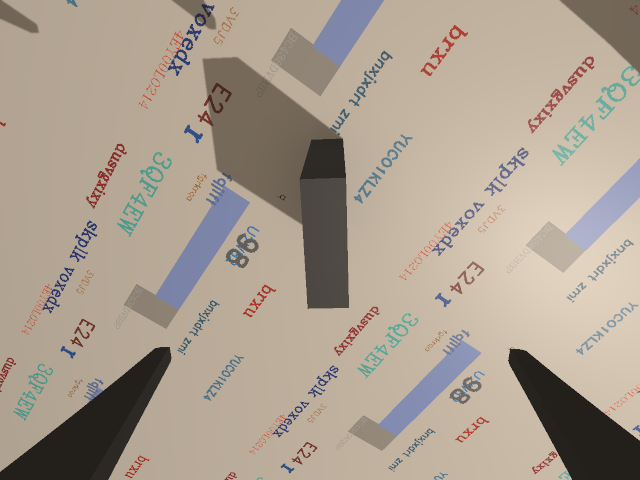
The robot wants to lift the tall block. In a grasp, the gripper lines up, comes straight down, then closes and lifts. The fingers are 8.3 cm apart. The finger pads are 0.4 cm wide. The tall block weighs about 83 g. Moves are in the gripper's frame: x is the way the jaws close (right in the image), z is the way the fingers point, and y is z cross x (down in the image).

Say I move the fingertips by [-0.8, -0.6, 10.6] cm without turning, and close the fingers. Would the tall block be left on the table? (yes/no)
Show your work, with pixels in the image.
Open fingertips: [230, 203] and [411, 202]
Their height above the table: 6.2 cm
Way in: clear.
The fingers overlap it by 2.8 cm from their tips.
Width at the pads: 1.8 cm
Once gripped, the pads press on it head-on.
Weight: about 83 g
Center of mass: [327, 212], 1.0 cm horizontally from the middle of where it's gripped
The pads can hold that.
Answer: no

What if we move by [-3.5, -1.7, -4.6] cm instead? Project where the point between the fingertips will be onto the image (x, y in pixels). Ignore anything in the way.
[87, 452]

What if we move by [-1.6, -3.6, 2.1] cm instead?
[273, 189]

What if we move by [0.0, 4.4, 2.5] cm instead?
[337, 418]
